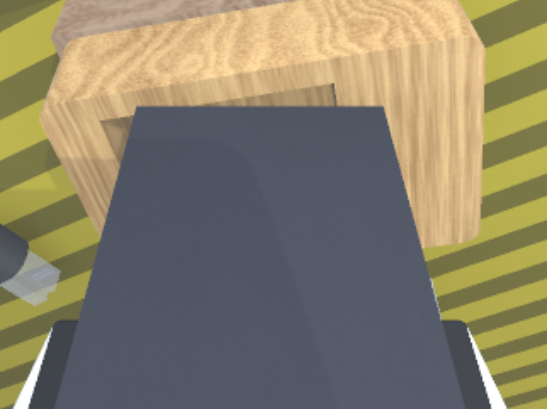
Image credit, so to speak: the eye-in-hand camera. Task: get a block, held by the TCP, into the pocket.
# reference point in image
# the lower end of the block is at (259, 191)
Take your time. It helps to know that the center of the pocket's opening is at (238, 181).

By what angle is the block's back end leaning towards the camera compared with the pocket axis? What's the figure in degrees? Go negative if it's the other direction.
4

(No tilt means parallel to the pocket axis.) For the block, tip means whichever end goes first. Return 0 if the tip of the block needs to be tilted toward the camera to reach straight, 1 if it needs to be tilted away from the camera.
0

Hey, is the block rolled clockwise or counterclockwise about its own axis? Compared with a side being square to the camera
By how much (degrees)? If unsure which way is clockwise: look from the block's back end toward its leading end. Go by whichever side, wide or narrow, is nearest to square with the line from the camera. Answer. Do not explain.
0°

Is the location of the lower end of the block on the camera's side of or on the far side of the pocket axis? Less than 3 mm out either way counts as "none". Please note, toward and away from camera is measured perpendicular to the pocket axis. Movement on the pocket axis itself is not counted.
Camera's side

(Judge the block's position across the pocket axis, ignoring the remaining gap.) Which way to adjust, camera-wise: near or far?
Far.

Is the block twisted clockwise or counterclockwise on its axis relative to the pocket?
Clockwise

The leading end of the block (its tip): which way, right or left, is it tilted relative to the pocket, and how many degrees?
Right, 2°

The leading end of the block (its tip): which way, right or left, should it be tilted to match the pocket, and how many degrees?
Left, 2°
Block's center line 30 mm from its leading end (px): (259, 341)
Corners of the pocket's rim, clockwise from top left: (99, 120), (334, 83), (356, 232), (162, 260)
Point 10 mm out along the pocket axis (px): (239, 222)
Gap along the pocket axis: 6 mm
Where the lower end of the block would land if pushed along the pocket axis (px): (258, 165)
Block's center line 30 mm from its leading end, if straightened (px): (267, 348)
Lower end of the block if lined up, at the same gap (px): (239, 207)
